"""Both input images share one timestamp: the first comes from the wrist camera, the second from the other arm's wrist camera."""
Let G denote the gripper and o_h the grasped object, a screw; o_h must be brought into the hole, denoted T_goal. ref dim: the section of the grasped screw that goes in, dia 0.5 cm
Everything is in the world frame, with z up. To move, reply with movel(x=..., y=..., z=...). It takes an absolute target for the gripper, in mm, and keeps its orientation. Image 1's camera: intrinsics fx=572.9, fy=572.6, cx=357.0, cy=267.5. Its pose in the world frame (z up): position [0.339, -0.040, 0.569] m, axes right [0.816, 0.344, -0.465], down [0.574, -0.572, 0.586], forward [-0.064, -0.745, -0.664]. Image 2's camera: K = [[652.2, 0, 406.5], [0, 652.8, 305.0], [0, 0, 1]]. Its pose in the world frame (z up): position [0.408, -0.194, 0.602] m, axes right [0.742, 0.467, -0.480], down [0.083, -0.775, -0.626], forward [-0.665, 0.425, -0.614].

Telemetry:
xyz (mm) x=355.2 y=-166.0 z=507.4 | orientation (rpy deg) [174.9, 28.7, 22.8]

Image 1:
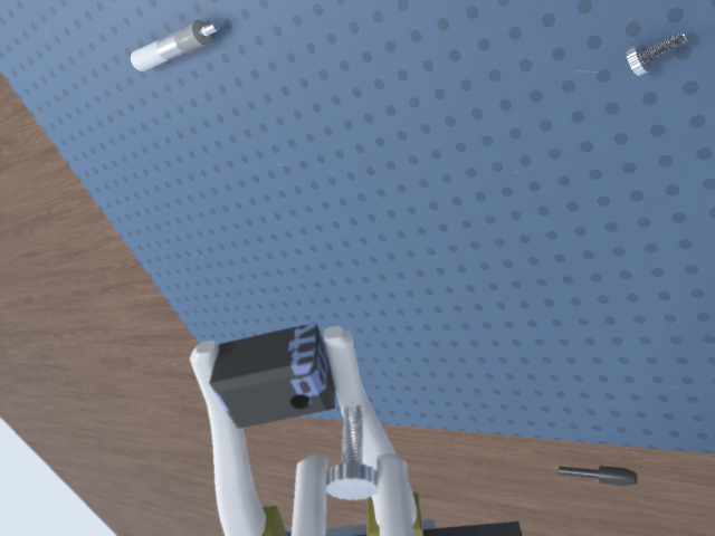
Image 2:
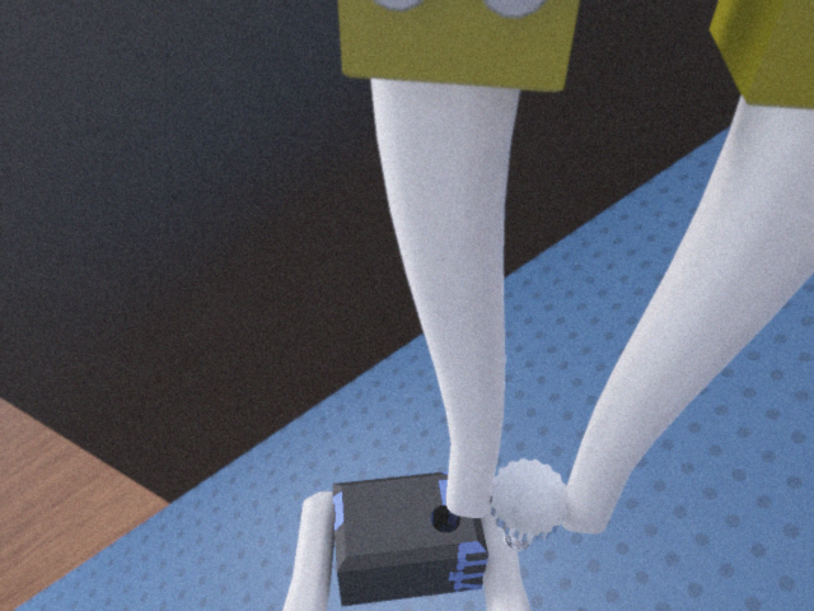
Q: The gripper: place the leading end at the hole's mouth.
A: movel(x=343.6, y=-168.8, z=513.0)
